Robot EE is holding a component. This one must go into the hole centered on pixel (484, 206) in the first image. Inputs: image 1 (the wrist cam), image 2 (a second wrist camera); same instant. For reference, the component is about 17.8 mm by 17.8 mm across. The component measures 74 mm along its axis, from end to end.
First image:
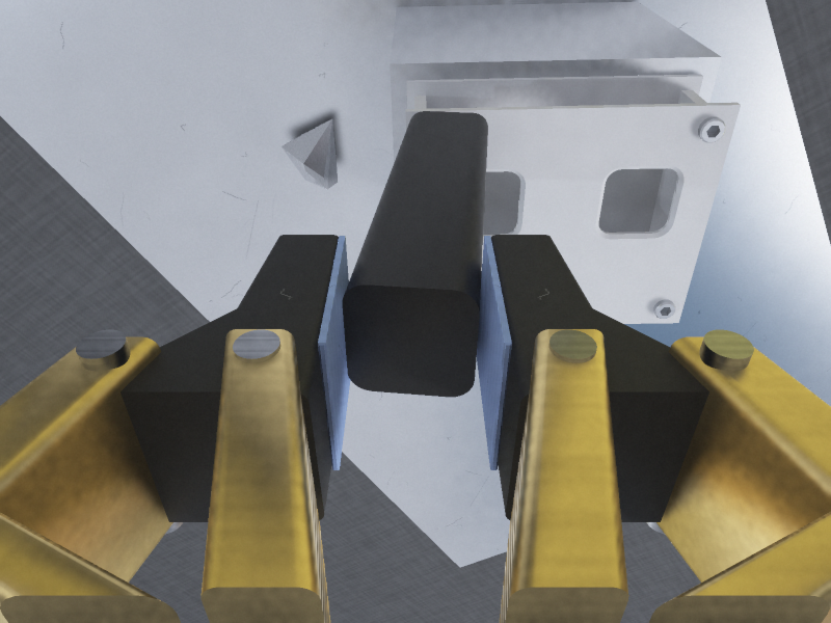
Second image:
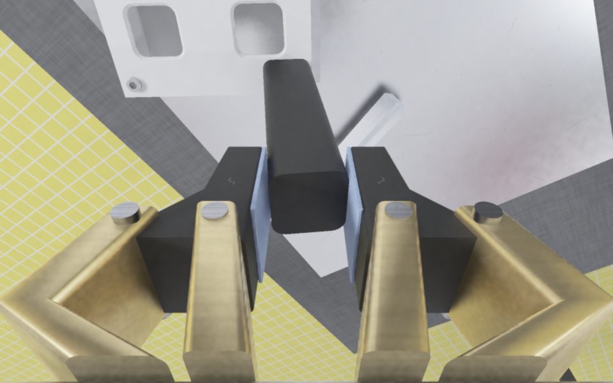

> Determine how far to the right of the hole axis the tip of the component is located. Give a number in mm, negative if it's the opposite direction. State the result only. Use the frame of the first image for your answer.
-6.5
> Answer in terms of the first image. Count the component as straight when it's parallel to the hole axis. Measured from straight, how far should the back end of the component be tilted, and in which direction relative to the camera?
3.0°, away from the camera
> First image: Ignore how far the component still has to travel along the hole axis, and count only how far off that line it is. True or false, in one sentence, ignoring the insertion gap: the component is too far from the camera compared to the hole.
False, it is not too far from the camera.
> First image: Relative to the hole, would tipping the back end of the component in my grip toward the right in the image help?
Yes
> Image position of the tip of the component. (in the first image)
(447, 150)
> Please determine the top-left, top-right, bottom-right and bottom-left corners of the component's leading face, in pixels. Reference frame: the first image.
(409, 110), (489, 113), (484, 189), (409, 185)
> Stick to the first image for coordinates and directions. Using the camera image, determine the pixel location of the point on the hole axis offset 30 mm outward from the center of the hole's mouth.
(496, 270)
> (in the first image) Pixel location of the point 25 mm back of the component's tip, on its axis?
(439, 195)
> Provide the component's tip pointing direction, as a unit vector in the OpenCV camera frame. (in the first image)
[0.11, -0.56, 0.82]
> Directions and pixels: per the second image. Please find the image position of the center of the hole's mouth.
(259, 30)
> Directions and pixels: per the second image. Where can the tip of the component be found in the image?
(286, 82)
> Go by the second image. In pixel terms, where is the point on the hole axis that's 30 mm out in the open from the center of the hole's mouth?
(248, 53)
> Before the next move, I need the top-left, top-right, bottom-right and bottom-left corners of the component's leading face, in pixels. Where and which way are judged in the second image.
(262, 59), (310, 58), (309, 103), (265, 105)
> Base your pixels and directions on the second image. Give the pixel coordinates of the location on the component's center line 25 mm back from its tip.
(292, 110)
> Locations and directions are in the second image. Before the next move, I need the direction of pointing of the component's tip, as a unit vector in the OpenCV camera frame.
[-0.11, -0.61, 0.78]
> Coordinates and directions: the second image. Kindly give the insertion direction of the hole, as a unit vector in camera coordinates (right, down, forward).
[0.00, -0.59, 0.81]
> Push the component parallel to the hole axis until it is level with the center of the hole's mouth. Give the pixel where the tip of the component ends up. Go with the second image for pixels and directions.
(287, 76)
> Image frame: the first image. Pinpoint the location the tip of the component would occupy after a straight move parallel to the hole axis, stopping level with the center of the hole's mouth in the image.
(446, 140)
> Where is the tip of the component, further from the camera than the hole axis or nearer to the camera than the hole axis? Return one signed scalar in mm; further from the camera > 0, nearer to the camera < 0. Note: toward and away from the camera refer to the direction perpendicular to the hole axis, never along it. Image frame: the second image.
13.5
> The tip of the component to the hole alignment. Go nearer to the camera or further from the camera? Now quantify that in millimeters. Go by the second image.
13.5 mm nearer
